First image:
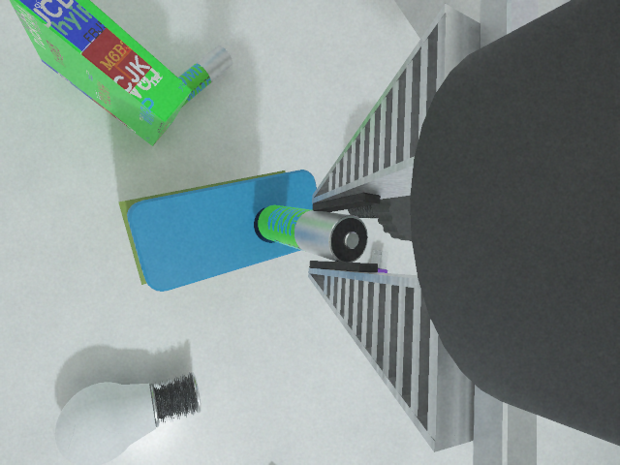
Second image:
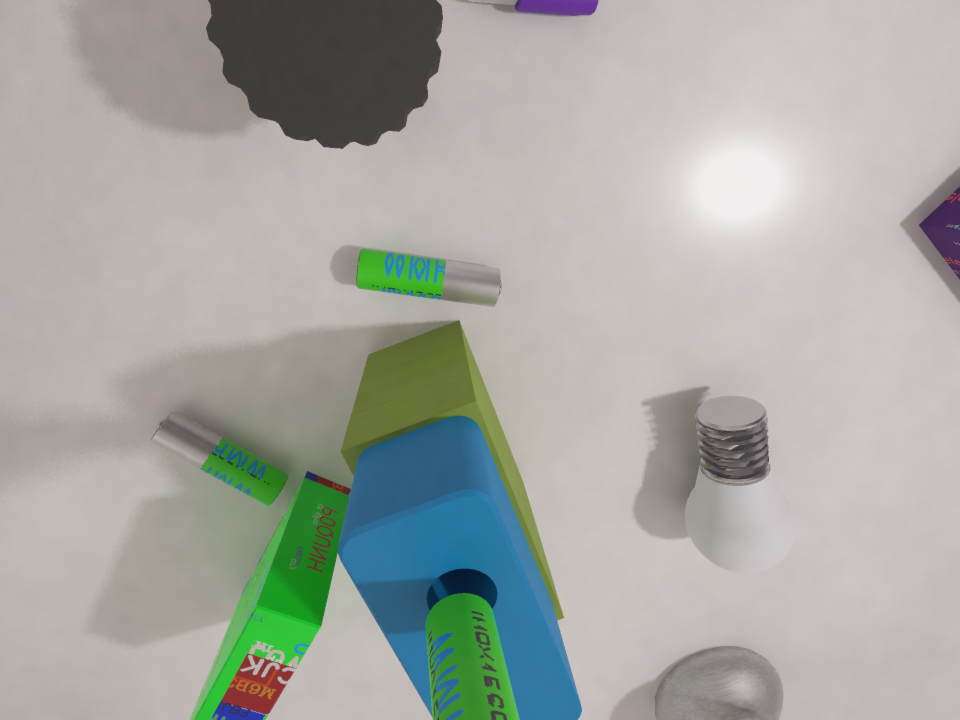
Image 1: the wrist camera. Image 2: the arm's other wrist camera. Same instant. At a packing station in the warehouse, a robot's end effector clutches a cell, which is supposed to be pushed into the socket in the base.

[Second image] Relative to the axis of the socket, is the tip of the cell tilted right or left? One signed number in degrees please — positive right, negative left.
-4
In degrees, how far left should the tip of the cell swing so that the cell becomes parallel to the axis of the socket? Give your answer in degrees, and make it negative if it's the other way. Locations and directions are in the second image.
-4
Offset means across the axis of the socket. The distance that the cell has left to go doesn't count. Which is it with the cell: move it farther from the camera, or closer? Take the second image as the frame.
Move it closer to the camera, 1.0 mm.
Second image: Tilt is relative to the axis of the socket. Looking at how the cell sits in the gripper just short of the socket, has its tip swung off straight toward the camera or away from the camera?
Its tip has swung 5° away from the camera.
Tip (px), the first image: [274, 222]
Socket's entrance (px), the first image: [271, 224]
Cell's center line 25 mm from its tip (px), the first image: [305, 229]
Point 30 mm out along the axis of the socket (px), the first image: [302, 227]
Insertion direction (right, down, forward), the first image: [-0.46, -0.06, 0.89]
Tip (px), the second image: [459, 621]
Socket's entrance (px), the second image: [462, 596]
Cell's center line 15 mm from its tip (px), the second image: [469, 680]
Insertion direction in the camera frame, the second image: [-0.09, -0.35, 0.93]
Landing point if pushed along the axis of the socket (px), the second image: [458, 601]
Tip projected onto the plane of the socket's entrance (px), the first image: [269, 222]
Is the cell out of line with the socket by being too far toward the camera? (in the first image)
Yes
